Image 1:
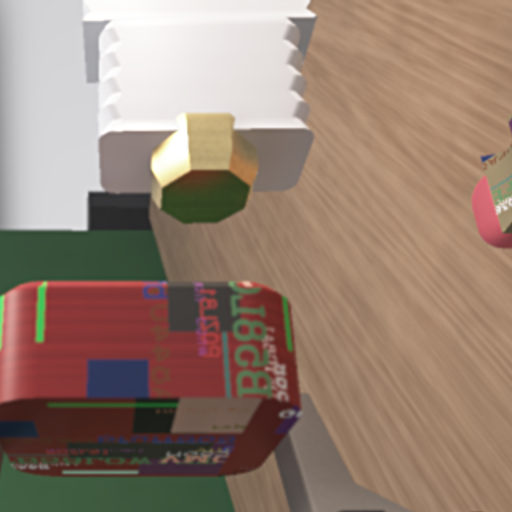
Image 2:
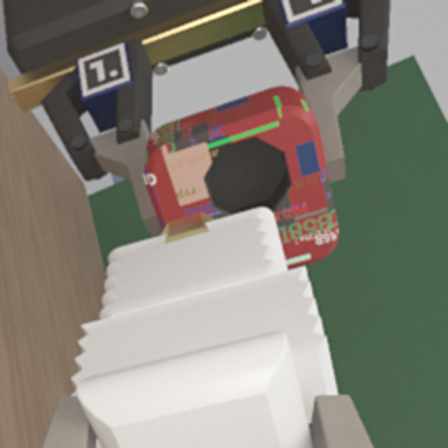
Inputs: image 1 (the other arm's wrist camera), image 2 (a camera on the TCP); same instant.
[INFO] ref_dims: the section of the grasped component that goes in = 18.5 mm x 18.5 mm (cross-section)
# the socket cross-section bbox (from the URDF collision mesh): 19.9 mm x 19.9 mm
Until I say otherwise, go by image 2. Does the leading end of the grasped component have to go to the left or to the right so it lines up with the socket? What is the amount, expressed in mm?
Right, 14.5 mm
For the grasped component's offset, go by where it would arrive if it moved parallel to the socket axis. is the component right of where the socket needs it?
no
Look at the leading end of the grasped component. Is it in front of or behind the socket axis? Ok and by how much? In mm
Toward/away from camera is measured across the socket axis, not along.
Behind, 3.3 mm
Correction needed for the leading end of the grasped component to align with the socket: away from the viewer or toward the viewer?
Toward
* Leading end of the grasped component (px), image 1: (204, 198)
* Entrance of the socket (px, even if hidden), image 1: (122, 321)
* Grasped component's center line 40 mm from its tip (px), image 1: (194, 32)
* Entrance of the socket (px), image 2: (247, 181)
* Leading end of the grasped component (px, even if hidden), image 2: (195, 246)
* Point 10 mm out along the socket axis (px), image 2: (251, 197)
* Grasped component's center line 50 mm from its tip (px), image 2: (202, 375)
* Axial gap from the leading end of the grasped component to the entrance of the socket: 25.1 mm
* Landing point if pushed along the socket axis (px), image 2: (193, 202)
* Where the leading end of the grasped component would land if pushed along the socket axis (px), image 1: (211, 324)
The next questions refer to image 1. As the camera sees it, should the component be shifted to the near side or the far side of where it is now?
the near side
